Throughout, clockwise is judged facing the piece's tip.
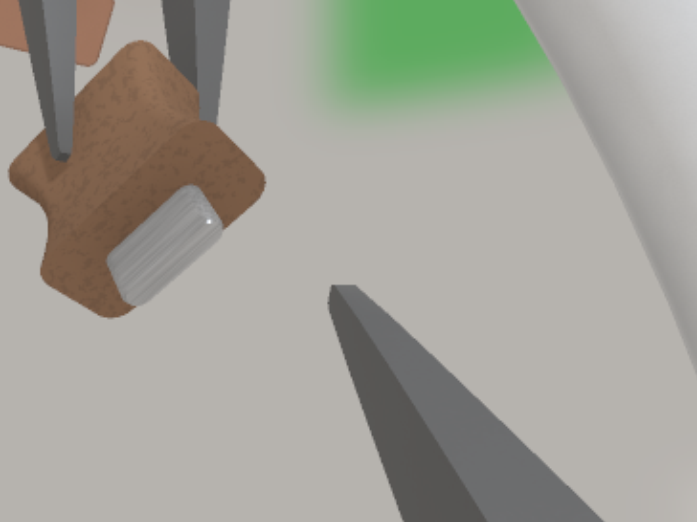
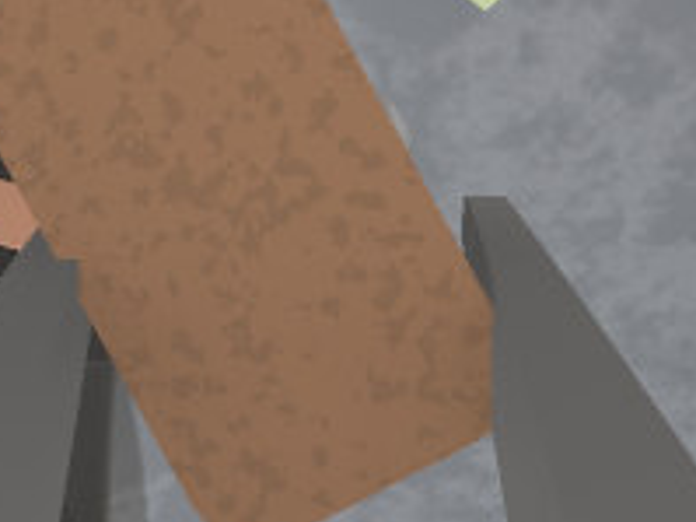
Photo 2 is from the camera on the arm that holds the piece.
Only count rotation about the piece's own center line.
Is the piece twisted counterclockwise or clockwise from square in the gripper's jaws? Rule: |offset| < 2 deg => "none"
Clockwise
